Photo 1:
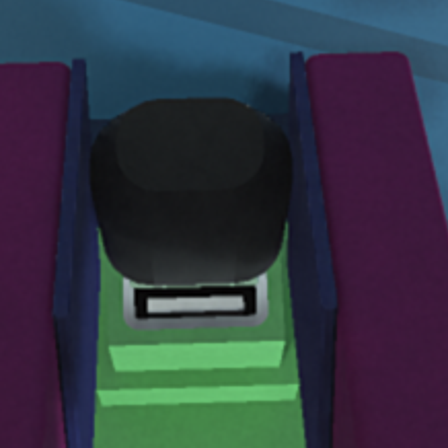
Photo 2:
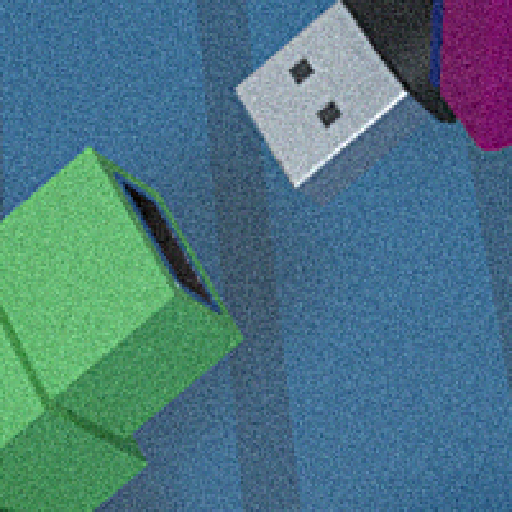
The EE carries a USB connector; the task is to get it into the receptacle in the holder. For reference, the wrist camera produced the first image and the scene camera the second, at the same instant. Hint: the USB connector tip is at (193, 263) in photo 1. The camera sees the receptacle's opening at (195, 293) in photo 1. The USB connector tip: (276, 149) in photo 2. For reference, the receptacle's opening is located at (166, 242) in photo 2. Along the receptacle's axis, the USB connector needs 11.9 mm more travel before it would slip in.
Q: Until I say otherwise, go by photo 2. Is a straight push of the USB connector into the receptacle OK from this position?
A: Yes. It's lined up and straight, so push it straight in.
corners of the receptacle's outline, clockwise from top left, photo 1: (133, 272), (255, 268), (257, 315), (134, 319)
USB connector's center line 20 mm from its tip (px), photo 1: (191, 201)
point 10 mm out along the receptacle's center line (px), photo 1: (194, 268)
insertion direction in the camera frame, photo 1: [0.01, 0.37, 0.93]
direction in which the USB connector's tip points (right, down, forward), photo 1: [0.01, 0.37, 0.93]
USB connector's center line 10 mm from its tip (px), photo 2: (370, 70)
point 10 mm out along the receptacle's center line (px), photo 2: (259, 164)
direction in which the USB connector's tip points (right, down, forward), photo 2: [-0.77, 0.63, 0.12]
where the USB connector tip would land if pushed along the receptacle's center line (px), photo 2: (166, 242)
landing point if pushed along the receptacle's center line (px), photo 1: (194, 293)
